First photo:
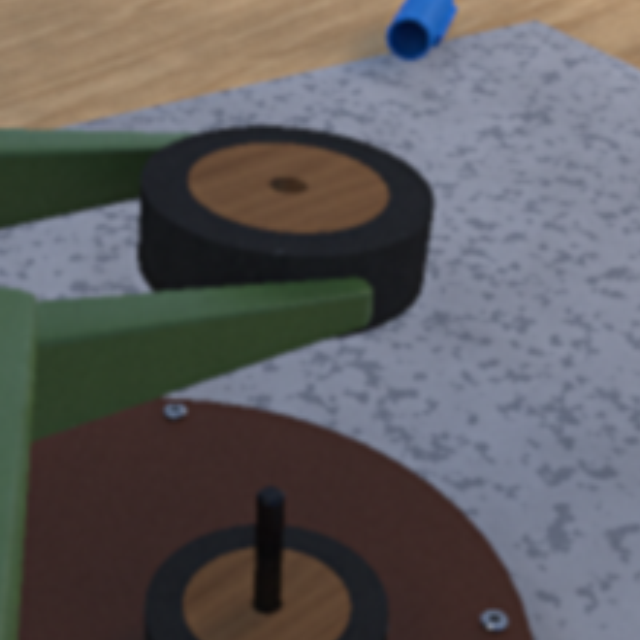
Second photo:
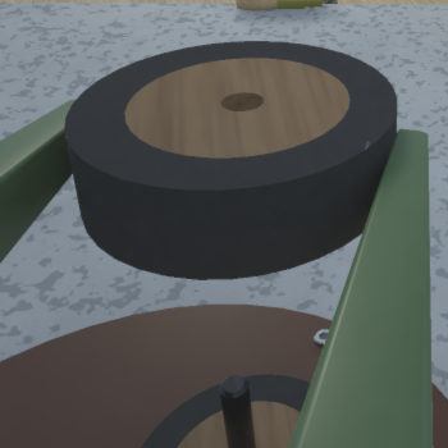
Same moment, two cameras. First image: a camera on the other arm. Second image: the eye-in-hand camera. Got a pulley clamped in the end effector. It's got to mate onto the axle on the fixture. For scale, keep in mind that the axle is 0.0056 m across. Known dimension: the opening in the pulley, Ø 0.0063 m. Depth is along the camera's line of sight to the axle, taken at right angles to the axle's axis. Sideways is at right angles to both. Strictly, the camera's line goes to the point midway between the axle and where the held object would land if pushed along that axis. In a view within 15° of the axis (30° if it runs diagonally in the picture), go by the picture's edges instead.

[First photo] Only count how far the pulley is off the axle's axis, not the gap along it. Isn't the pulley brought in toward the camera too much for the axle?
Yes
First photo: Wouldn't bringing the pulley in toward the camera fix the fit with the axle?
No
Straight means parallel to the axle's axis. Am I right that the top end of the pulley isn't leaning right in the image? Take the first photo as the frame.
No
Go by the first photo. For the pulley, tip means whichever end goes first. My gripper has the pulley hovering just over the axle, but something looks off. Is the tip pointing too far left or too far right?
Too far left.
